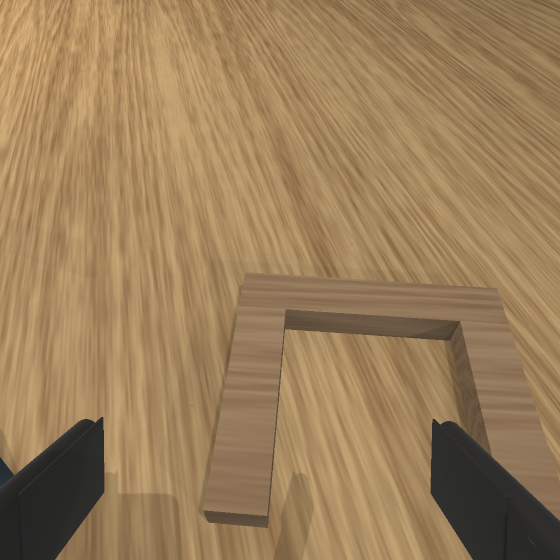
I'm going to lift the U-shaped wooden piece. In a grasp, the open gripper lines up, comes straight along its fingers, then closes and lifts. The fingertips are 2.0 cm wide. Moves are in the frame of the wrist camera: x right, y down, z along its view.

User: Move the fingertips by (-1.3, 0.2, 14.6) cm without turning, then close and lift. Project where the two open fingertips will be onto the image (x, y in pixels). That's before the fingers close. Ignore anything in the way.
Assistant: (179, 361) and (324, 361)

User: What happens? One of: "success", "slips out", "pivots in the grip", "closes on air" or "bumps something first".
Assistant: success
